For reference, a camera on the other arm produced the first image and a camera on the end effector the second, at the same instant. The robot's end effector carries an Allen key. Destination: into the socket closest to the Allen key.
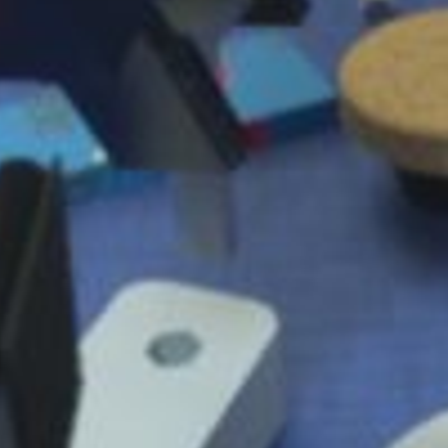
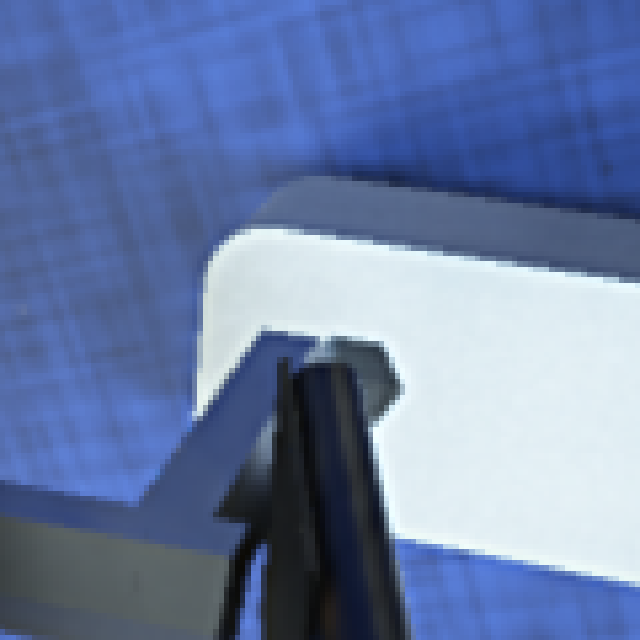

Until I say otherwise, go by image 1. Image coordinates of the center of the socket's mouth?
(173, 349)
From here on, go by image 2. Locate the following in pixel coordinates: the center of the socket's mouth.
(352, 381)
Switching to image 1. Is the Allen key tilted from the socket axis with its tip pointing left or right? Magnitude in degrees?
0°
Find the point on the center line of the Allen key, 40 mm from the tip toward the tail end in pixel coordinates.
(180, 16)
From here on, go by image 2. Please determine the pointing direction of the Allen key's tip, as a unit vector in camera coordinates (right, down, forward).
[0.27, -0.36, 0.89]
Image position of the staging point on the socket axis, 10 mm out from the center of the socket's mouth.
(327, 423)
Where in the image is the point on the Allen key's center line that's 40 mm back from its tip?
(148, 606)
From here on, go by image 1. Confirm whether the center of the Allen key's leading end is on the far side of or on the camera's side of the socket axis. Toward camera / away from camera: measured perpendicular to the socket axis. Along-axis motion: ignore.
camera's side
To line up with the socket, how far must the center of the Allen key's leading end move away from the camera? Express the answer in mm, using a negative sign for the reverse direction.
2.3
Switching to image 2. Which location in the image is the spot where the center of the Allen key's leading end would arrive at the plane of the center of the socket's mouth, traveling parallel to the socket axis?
(340, 301)
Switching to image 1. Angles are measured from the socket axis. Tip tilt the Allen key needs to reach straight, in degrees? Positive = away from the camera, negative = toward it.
-3°
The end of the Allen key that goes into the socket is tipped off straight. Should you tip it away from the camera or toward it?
toward
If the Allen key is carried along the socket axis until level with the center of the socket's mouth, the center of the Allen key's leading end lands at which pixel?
(222, 351)
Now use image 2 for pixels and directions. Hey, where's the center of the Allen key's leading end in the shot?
(287, 376)
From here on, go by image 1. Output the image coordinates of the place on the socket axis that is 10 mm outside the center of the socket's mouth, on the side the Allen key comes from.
(165, 298)
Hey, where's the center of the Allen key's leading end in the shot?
(209, 252)
